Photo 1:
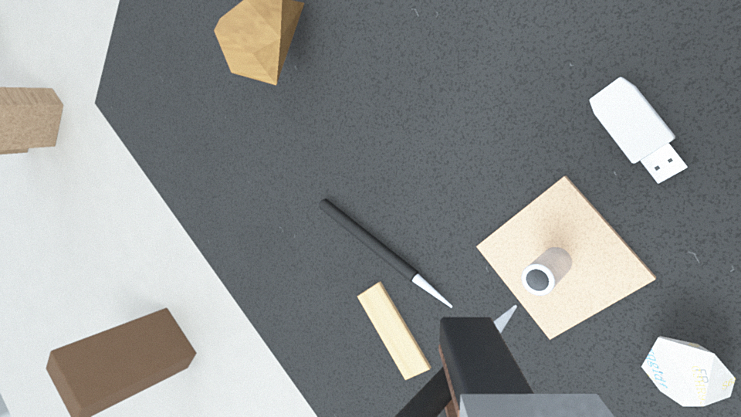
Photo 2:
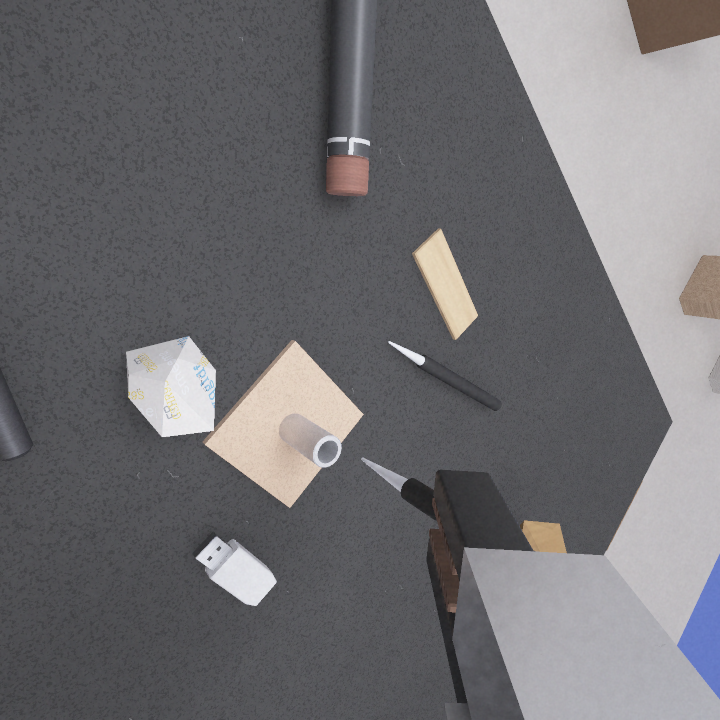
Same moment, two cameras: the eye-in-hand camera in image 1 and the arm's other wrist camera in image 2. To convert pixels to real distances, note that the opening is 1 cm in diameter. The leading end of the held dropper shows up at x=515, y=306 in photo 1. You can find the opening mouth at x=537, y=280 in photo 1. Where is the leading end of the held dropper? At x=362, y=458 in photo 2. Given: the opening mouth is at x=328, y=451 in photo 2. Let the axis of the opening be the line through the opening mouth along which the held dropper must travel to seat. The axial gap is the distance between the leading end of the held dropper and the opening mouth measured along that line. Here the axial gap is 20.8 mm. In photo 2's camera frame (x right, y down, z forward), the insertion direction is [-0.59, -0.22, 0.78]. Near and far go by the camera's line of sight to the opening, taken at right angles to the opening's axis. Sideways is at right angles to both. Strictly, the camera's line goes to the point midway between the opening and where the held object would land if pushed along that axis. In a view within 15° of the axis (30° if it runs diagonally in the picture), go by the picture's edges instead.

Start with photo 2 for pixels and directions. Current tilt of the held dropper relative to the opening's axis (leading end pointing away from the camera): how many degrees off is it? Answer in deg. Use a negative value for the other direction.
1
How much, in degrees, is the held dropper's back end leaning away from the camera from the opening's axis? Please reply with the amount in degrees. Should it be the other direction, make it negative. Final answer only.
-1
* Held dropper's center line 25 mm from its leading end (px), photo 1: x=492, y=331
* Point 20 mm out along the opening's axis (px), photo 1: x=521, y=295
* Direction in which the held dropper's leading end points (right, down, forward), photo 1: [0.57, -0.20, 0.80]
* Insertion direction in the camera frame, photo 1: [0.59, -0.18, 0.79]
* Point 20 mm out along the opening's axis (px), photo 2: x=356, y=471
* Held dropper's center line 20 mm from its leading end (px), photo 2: x=395, y=480
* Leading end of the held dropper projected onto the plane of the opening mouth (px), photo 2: x=332, y=439
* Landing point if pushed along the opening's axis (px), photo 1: x=532, y=289
